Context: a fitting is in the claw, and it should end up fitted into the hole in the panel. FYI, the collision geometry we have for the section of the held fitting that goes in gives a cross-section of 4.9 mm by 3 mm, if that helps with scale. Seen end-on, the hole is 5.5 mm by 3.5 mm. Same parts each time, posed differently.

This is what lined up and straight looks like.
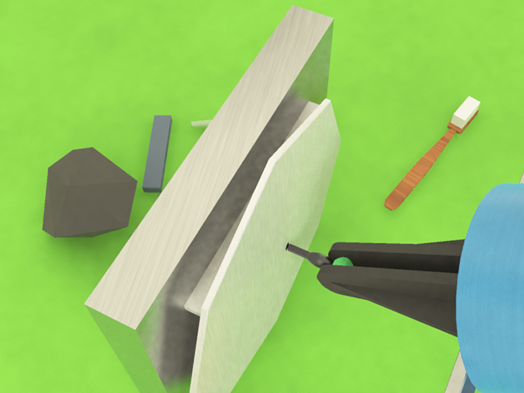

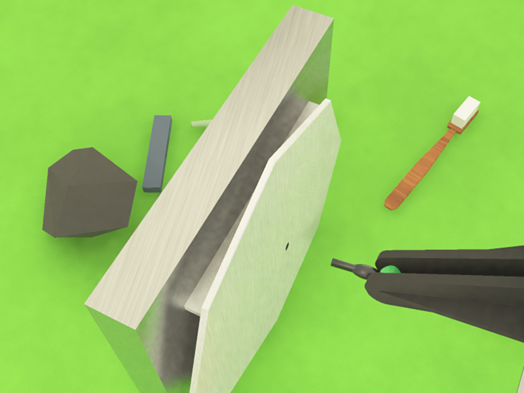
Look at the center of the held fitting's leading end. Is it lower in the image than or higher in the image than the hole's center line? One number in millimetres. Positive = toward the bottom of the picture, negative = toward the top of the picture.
-1.6

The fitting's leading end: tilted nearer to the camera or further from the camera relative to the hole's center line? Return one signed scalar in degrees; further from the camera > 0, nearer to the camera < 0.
-2
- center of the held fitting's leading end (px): (331, 262)
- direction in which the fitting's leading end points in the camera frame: [-0.94, -0.27, 0.21]
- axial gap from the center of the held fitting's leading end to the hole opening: 23.2 mm

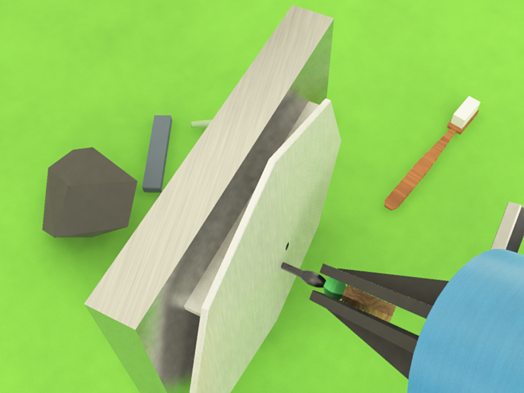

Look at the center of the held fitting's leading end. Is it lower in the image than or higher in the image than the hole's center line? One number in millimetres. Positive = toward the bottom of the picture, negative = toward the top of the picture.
9.5

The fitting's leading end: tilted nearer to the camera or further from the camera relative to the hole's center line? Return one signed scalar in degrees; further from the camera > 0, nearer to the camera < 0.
0
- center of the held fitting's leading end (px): (282, 265)
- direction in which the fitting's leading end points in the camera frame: [-0.89, -0.37, 0.26]
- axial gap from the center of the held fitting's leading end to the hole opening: 0.3 mm

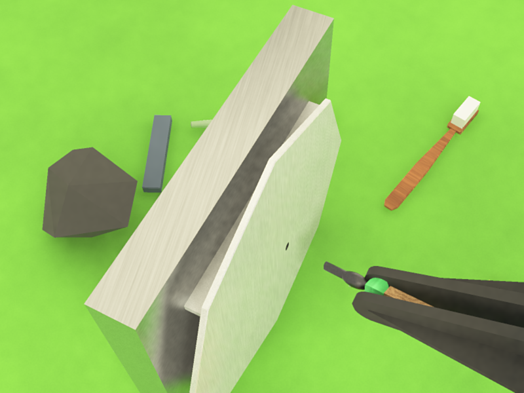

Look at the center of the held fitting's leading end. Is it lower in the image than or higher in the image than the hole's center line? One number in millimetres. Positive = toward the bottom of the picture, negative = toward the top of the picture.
1.1

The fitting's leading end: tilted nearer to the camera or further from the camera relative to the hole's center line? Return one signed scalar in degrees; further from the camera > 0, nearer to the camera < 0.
16
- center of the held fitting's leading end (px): (325, 265)
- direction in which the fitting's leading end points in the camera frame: [-0.78, -0.36, 0.51]
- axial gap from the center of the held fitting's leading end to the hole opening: 20.9 mm

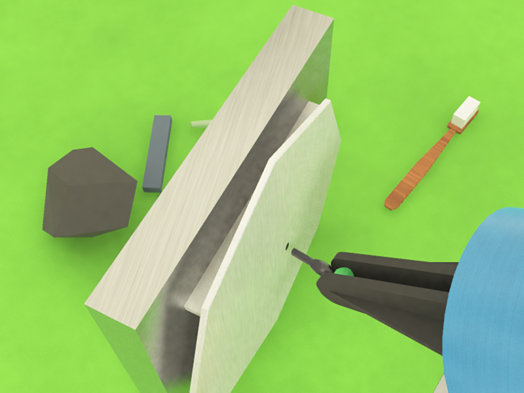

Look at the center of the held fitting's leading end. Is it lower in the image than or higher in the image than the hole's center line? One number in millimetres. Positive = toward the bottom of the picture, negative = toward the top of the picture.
1.1

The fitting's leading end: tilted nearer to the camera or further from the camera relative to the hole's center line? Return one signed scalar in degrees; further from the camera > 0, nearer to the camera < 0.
4
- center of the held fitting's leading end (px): (292, 251)
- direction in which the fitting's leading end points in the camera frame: [-0.82, -0.46, 0.33]
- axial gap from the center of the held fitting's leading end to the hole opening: 3.6 mm

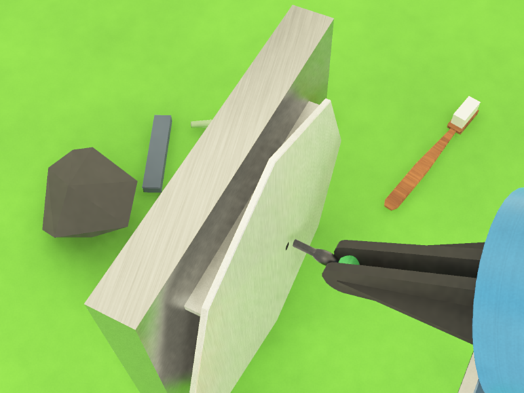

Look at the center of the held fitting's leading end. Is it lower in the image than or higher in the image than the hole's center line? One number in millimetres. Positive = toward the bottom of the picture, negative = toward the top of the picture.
-3.0

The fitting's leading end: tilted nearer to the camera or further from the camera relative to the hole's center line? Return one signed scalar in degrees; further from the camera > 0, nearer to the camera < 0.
-2
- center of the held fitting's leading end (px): (293, 242)
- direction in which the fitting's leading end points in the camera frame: [-0.88, -0.41, 0.23]
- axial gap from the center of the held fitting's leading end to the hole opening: 3.8 mm

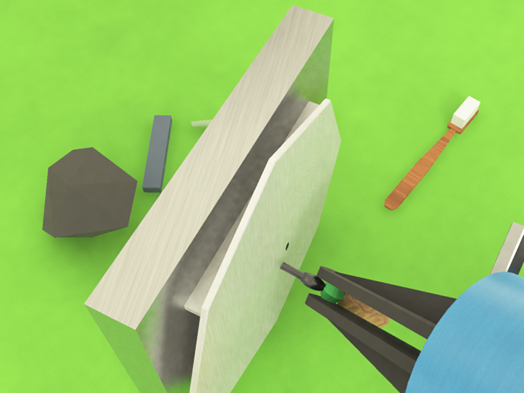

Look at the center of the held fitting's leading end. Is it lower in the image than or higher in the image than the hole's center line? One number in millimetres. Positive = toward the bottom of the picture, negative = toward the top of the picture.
9.4

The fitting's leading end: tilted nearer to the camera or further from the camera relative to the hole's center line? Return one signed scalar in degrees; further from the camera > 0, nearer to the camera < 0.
-20
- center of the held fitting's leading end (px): (281, 265)
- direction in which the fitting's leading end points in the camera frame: [-0.88, -0.48, -0.07]
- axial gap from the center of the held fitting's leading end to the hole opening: 2.2 mm

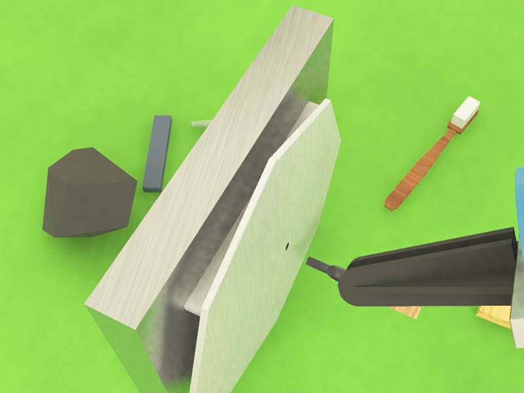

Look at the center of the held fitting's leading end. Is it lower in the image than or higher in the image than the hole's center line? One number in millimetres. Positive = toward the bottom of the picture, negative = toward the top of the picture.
2.4

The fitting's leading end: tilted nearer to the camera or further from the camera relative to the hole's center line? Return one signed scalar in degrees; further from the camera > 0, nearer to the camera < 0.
0
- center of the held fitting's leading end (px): (307, 260)
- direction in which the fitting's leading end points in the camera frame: [-0.89, -0.37, 0.26]
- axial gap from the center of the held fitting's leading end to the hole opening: 11.1 mm
